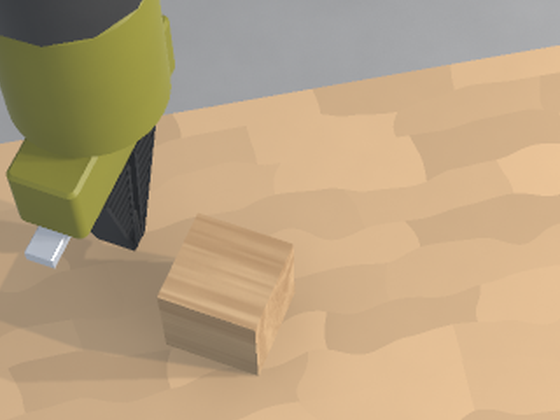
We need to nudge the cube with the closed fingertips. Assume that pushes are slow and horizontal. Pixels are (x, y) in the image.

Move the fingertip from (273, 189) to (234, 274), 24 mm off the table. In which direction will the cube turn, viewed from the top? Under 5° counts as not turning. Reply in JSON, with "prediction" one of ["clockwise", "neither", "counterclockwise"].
{"prediction": "neither"}
